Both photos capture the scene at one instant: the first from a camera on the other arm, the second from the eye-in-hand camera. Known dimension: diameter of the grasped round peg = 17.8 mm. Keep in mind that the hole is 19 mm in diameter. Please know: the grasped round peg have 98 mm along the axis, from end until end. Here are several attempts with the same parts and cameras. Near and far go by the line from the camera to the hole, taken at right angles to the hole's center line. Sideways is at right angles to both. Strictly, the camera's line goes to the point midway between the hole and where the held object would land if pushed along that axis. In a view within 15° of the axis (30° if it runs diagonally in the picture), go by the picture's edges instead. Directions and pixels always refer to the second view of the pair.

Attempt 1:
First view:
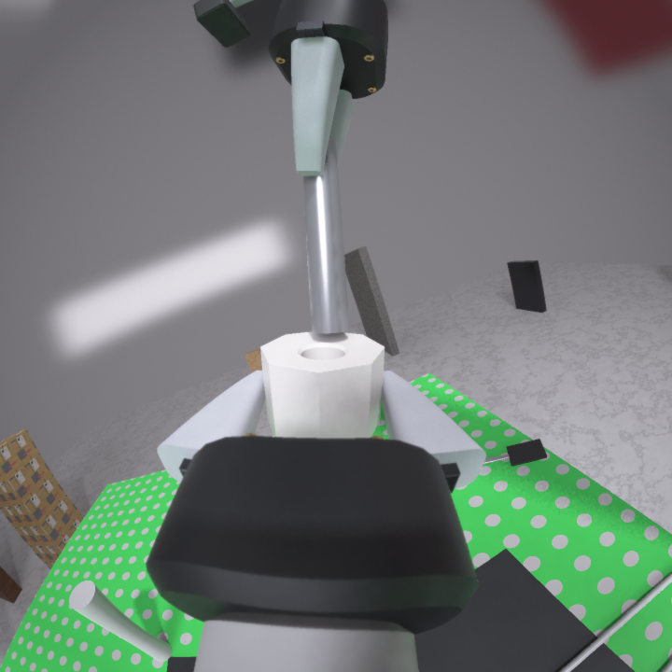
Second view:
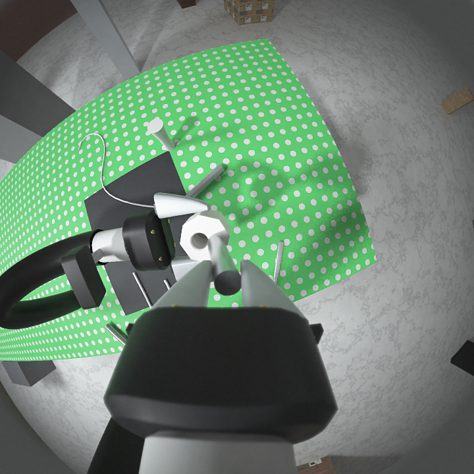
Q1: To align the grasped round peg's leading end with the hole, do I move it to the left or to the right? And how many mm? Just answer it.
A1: 16.4 mm left
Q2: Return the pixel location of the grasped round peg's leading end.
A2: [215, 242]
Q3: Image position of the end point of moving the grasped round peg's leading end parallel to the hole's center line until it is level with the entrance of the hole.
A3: [215, 241]
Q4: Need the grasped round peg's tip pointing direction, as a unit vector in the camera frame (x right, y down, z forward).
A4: [-0.18, -0.23, 0.96]
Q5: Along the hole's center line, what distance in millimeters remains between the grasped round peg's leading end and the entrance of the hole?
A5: 3.7 mm

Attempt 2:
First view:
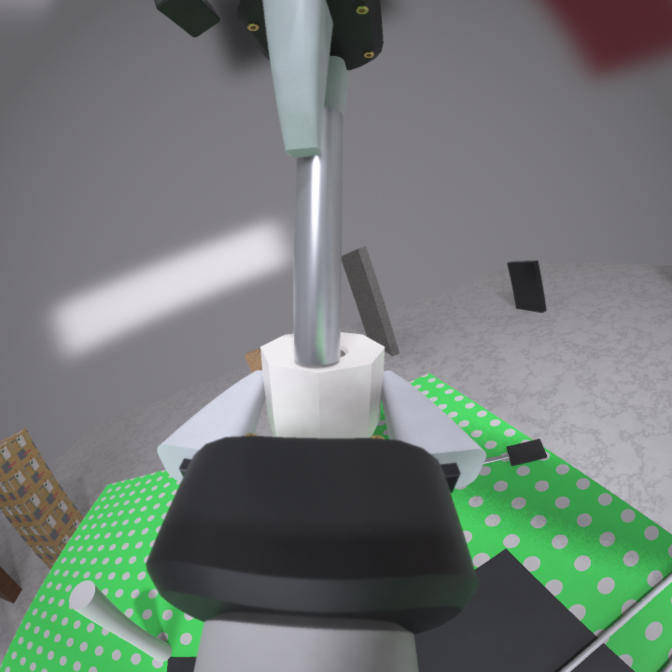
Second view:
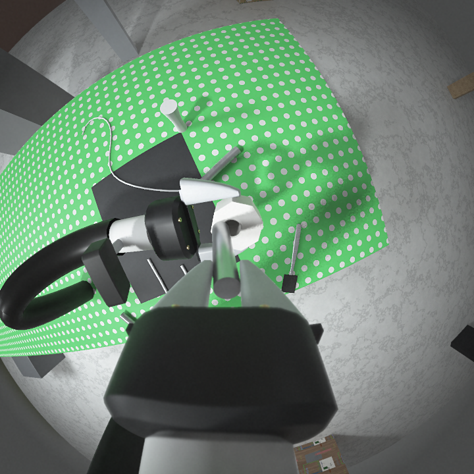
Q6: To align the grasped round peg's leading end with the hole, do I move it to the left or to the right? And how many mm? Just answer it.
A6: 11.8 mm right
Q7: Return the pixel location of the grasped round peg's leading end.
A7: [220, 229]
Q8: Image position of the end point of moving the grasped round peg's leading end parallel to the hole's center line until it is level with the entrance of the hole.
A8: [220, 229]
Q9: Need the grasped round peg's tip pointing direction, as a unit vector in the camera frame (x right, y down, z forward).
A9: [-0.11, -0.41, 0.90]
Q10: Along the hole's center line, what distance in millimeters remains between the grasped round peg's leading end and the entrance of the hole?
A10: 1.0 mm

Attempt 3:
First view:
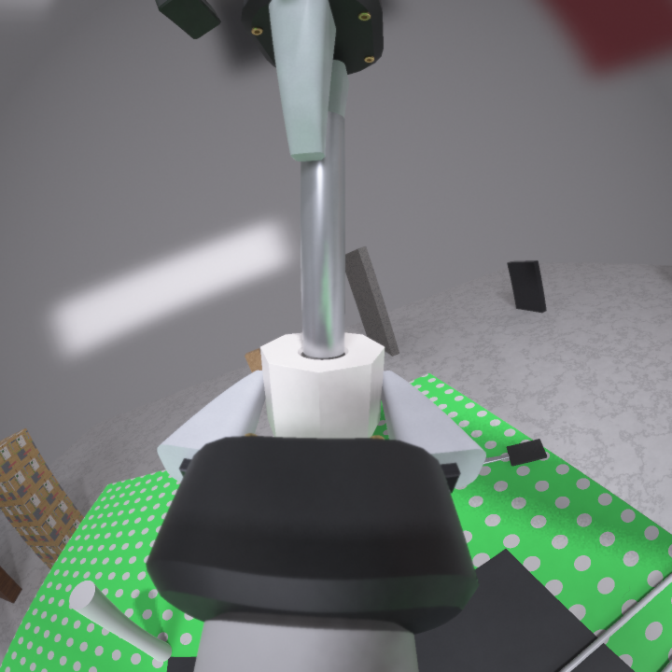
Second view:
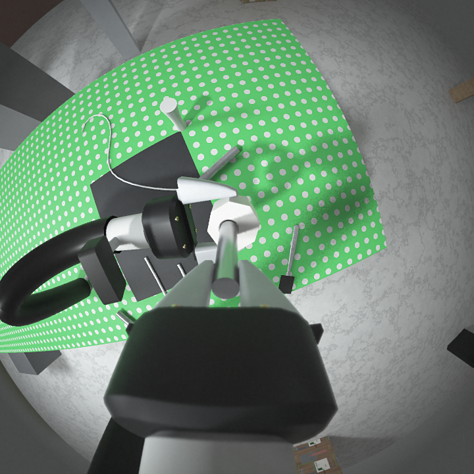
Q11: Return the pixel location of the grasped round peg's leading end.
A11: [228, 229]
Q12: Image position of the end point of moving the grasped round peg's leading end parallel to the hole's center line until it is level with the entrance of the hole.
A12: [228, 229]
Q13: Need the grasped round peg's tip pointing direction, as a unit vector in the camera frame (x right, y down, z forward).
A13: [-0.02, -0.42, 0.91]
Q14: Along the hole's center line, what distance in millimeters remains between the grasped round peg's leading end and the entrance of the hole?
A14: 0.2 mm
